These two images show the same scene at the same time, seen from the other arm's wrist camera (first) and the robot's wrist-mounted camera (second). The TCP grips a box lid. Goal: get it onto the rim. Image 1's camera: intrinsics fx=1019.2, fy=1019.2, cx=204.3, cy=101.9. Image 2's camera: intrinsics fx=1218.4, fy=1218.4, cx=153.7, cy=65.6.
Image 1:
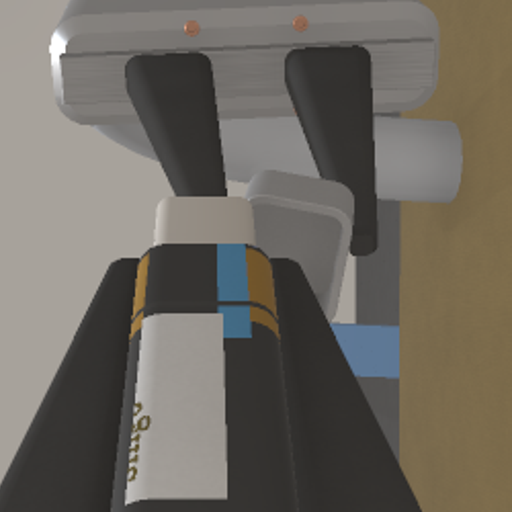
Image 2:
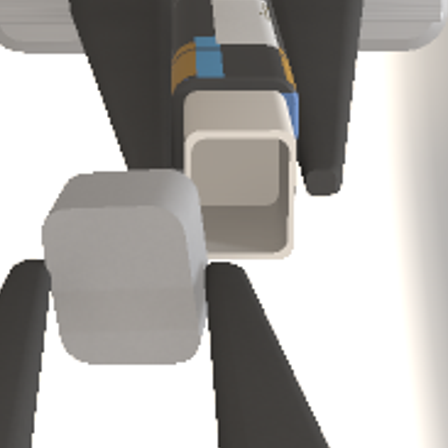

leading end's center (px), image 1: [288, 262]
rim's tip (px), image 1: [204, 249]
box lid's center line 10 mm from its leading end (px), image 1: [293, 239]
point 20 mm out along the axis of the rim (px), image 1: [204, 197]
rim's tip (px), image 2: [240, 196]
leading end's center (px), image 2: [137, 246]
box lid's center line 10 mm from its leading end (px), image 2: [123, 280]
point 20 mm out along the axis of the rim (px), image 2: [246, 253]
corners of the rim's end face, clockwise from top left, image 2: [184, 130], [296, 130], [293, 260], [185, 260]
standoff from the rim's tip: 5.1 mm
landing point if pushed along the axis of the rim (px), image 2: [138, 232]
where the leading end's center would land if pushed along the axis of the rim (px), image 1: [290, 277]
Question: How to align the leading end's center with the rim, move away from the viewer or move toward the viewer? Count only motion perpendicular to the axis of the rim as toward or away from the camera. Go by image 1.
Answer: toward
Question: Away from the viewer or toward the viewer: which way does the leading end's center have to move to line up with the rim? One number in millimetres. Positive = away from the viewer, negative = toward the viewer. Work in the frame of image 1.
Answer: -7.2
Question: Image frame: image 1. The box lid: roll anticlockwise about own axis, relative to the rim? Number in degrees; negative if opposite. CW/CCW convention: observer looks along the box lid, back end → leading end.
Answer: 7
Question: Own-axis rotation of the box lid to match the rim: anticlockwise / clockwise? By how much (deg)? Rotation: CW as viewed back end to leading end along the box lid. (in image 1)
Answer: 7° clockwise
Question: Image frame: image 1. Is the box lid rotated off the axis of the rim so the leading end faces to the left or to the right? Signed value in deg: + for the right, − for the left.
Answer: -10
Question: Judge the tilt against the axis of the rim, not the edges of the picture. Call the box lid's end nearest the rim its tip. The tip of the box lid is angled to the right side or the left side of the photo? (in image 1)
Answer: It is angled to the left side.
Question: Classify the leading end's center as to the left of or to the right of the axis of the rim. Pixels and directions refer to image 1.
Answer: right
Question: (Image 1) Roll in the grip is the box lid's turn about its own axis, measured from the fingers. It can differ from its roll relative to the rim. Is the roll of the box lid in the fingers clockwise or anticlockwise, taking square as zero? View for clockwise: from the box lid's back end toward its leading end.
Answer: anticlockwise
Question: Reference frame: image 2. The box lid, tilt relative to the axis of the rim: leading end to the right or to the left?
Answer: right
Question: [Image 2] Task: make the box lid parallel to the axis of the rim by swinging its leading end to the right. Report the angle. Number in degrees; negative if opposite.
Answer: -10
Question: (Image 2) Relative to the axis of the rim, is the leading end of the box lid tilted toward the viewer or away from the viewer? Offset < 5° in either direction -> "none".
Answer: none
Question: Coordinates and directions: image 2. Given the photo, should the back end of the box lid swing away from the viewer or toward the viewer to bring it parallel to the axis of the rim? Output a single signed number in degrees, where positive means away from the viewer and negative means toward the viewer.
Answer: -4
